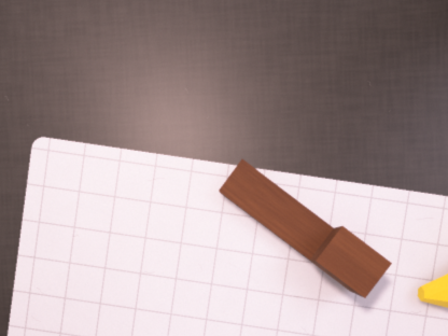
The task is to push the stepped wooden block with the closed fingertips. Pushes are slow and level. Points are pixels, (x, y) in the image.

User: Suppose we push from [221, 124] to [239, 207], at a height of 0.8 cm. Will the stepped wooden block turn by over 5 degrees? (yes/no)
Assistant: yes
